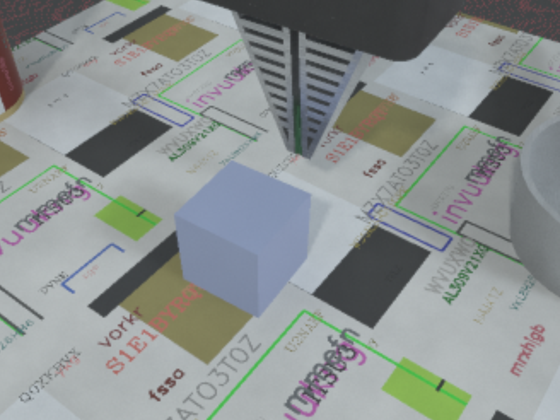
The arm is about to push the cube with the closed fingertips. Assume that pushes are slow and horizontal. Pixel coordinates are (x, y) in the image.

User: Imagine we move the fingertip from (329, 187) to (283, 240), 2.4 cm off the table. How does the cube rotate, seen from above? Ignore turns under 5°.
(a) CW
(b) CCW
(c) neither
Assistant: a
